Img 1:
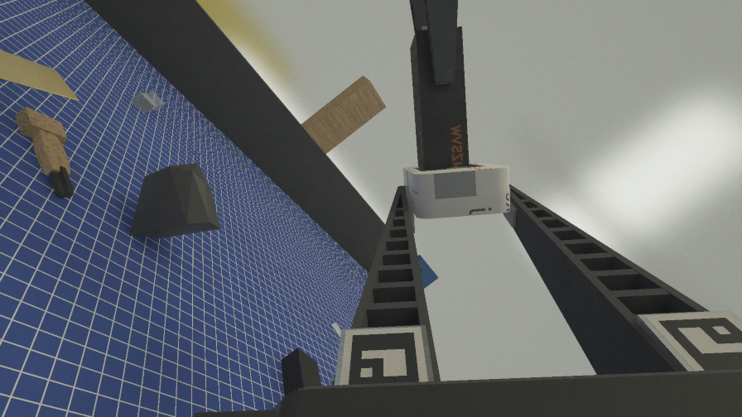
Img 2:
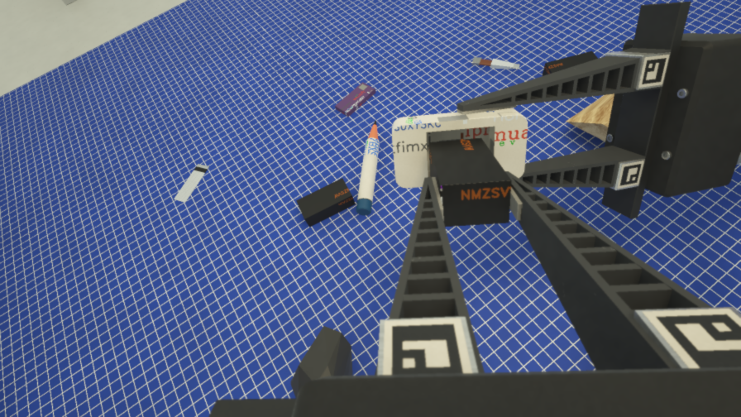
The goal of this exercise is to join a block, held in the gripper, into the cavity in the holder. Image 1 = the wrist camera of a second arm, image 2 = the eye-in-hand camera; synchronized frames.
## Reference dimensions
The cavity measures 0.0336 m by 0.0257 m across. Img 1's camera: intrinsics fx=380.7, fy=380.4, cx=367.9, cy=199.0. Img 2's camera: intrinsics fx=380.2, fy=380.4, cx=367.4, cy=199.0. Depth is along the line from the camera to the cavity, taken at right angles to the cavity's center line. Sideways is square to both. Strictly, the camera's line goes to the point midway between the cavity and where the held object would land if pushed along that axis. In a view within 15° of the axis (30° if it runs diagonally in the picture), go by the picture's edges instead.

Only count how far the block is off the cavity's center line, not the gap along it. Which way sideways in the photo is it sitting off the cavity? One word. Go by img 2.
left
